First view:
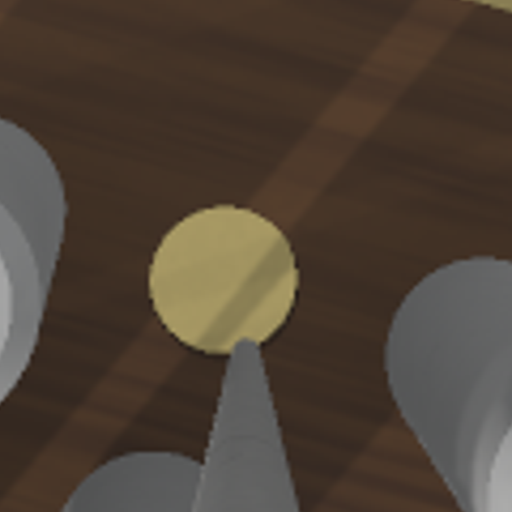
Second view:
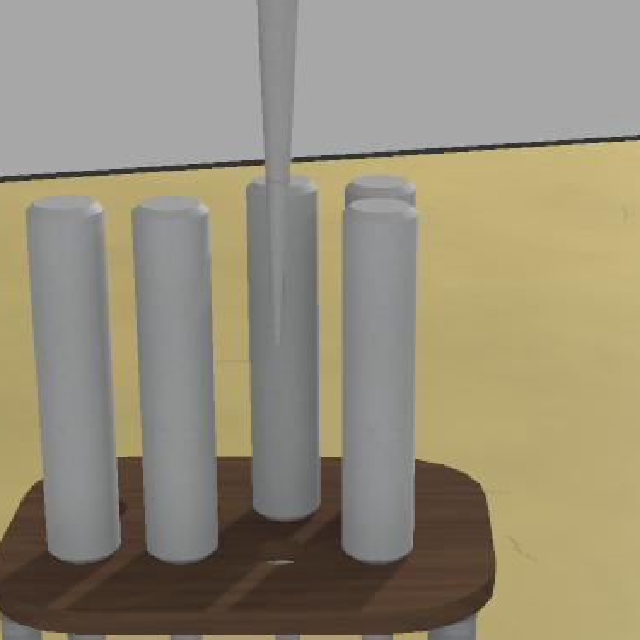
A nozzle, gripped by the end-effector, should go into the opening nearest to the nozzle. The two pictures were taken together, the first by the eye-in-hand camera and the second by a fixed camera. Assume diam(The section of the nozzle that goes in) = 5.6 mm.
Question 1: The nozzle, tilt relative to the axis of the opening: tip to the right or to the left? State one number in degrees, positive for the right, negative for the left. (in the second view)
-1

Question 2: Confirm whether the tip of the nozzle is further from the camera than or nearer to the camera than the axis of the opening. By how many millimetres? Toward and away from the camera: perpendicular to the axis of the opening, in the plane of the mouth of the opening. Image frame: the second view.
Further, 0.1 mm

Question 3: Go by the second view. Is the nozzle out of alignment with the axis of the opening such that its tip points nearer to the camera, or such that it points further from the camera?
Nearer

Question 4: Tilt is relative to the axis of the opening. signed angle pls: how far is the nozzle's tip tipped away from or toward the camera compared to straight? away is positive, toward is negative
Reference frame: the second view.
-6°

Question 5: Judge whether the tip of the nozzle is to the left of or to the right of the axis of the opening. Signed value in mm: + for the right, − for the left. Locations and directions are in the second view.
0.0
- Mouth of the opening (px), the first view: (224, 283)
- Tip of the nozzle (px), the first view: (245, 351)
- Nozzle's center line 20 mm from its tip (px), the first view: (245, 473)
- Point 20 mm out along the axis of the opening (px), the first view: (238, 325)
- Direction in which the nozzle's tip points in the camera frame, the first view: [0.00, 0.05, 1.00]
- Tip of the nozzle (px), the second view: (277, 343)
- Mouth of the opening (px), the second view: (280, 551)
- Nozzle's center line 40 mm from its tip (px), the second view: (277, 29)
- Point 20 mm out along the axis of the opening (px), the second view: (278, 414)
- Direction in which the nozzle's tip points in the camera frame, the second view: [-0.02, 0.98, 0.22]
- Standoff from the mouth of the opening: 29.9 mm
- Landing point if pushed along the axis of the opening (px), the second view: (280, 551)
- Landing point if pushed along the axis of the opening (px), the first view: (224, 285)

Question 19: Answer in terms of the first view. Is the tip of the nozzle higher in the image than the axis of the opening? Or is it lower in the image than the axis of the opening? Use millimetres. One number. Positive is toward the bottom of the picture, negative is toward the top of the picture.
+0.1
